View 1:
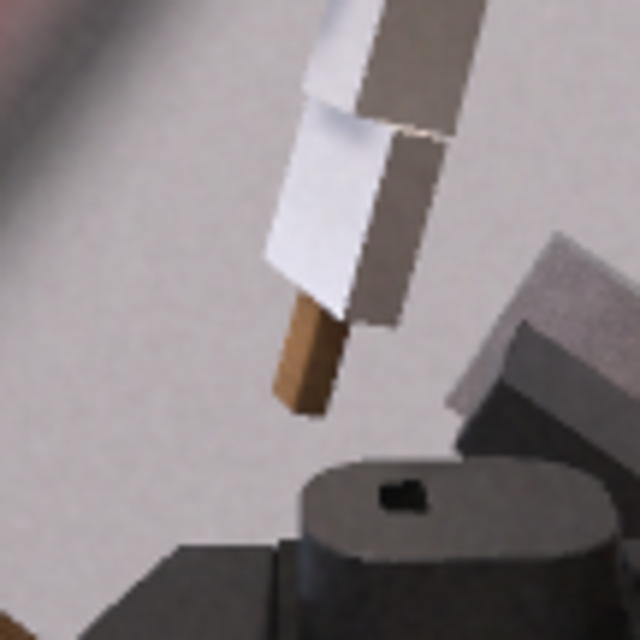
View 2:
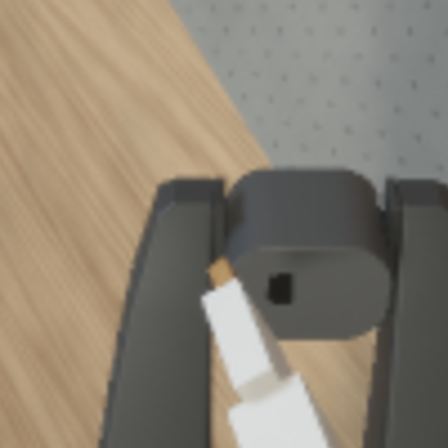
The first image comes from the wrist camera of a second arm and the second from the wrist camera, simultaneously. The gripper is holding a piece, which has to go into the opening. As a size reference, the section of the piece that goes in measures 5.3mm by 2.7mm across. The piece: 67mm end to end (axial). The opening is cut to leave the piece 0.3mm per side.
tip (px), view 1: (296, 404)
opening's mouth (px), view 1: (403, 497)
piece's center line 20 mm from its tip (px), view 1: (367, 146)
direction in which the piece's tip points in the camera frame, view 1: [-0.27, 0.96, -0.01]
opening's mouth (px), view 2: (280, 289)
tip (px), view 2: (223, 273)
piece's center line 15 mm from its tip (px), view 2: (257, 362)
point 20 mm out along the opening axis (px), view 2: (285, 413)
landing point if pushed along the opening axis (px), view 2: (224, 249)
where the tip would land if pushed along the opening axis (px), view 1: (296, 461)

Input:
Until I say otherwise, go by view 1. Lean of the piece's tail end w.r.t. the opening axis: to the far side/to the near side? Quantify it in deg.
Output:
far side, 2°

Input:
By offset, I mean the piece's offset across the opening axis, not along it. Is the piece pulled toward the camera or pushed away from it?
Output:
pushed

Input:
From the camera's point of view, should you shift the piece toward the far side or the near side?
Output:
The near side

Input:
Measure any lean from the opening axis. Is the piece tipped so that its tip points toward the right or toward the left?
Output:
Its tip points toward the left.

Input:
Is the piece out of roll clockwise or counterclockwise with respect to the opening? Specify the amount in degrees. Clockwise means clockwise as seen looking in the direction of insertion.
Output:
Hard to tell from this view: probably between 10° counterclockwise and 46° counterclockwise. I'd look again from closer, or from another side.
